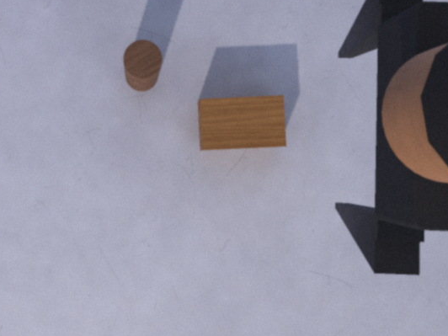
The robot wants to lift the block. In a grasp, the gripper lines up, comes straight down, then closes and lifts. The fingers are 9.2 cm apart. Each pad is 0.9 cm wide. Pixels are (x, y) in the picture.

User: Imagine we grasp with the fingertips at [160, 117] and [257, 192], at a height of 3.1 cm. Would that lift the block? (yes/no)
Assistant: no
